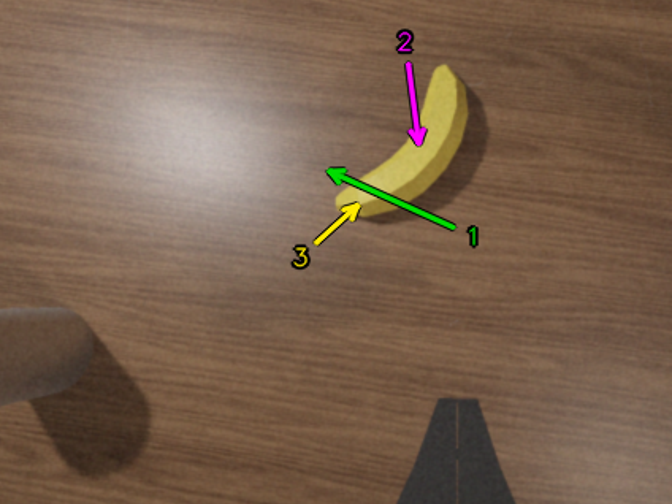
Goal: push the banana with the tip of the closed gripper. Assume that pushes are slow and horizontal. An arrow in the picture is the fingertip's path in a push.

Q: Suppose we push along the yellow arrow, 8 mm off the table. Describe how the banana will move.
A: It slides along with almost no turn.
